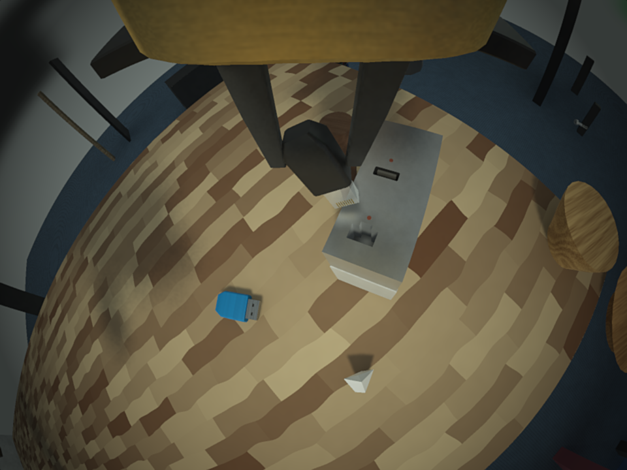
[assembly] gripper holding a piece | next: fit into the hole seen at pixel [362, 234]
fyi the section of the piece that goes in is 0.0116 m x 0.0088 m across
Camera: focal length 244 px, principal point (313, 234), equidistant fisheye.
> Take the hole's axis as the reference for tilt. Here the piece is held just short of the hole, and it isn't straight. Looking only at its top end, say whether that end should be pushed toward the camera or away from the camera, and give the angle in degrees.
Toward the camera, 9°
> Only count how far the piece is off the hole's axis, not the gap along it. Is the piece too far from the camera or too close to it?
Too far from the camera, by 16.5 mm.
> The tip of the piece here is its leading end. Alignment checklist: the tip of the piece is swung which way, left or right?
right
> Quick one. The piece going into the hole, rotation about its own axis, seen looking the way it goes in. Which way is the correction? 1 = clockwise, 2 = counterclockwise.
1
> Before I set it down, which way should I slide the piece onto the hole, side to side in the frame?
Right
